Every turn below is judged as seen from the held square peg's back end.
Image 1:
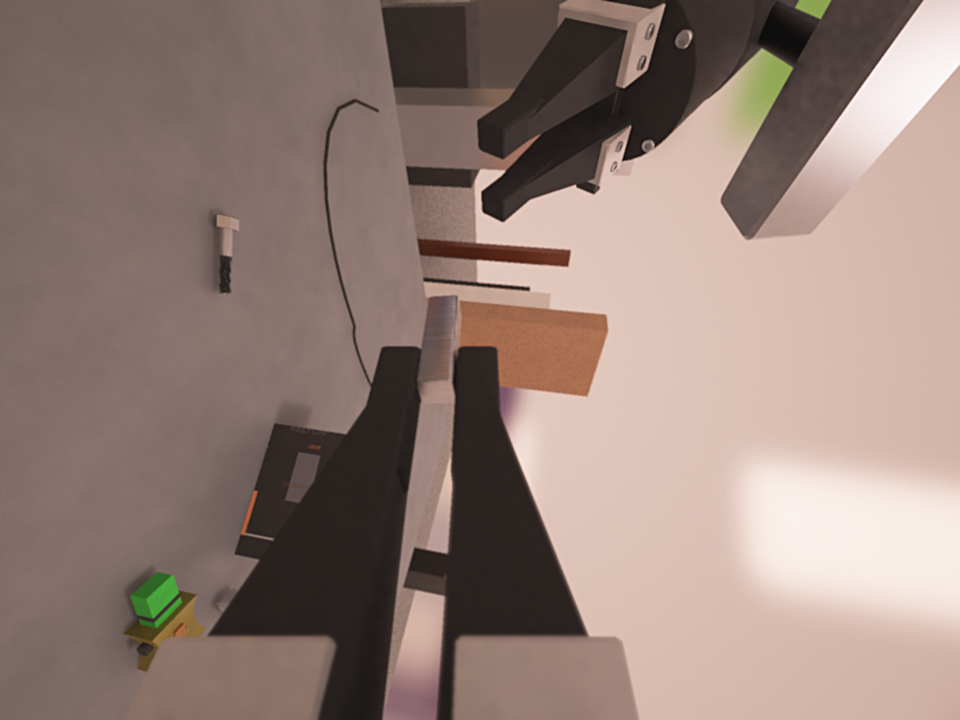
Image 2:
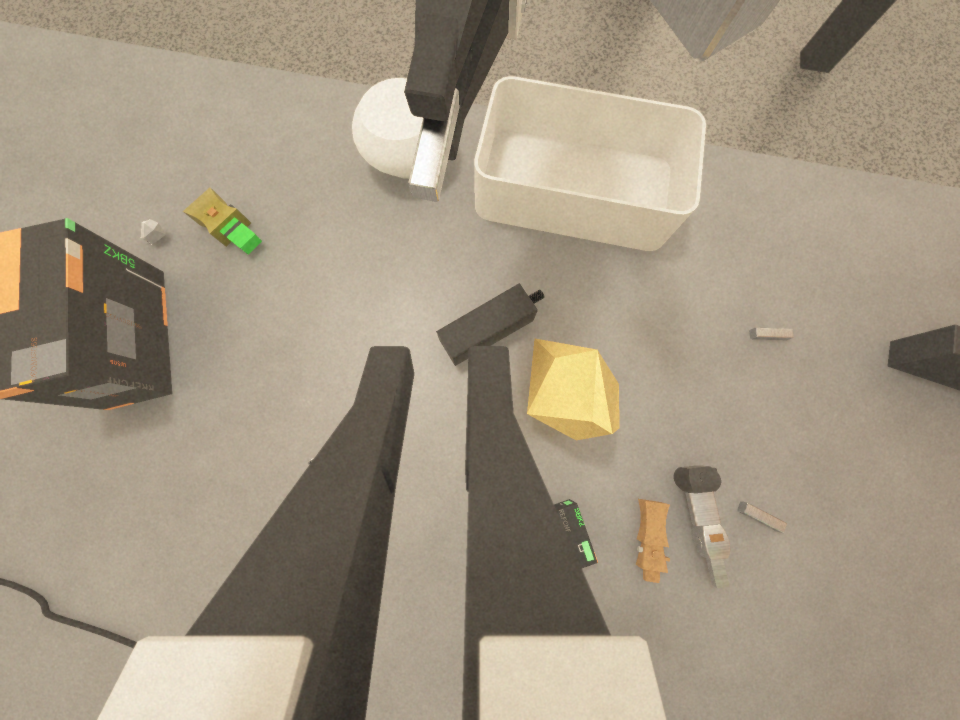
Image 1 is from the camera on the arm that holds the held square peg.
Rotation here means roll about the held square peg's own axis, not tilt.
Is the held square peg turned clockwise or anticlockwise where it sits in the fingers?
Anticlockwise

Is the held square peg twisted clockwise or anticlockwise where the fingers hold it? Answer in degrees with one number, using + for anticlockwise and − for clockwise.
+4
